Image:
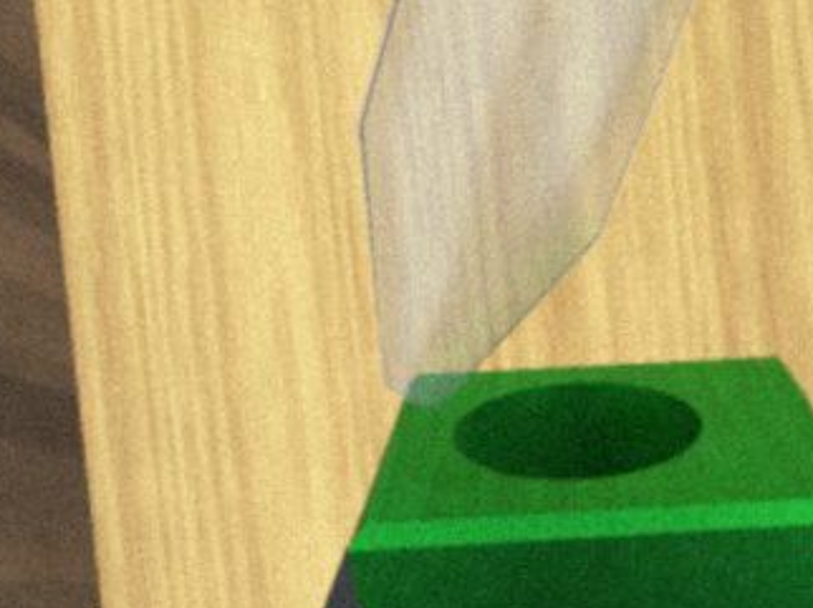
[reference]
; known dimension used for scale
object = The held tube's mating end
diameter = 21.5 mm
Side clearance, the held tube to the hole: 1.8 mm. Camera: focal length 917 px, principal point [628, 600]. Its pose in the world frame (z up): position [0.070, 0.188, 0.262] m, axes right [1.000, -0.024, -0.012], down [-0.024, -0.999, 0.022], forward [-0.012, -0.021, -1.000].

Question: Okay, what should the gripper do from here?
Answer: Swing the held tube's back end 26.2 deg to the left and 5.7 deg nearer to the camera, pivoting on its tip. Move the held tube 15.3 mm to the right and 4.0 mm further from the camera. Then guide it straight in.
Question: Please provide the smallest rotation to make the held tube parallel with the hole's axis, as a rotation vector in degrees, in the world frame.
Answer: [9, -13, 21]
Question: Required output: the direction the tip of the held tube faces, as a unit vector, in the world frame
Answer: [-0.42, -0.84, -0.34]
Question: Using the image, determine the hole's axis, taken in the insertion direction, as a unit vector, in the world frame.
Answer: [0.00, -0.85, -0.53]
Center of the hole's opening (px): [577, 425]
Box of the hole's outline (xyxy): [452, 382, 702, 480]
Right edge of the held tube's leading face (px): [441, 404]
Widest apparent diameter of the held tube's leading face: 61 px
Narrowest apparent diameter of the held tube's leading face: 15 px
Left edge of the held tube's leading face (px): [384, 383]
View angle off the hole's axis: 67.6 deg
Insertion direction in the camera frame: [0.03, 0.84, 0.55]
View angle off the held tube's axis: 75.1 deg
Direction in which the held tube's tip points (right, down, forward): [-0.40, 0.84, 0.37]
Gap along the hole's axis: 6.1 mm
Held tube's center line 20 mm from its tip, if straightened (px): [373, 154]
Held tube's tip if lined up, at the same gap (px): [574, 367]
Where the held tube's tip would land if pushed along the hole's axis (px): [422, 455]
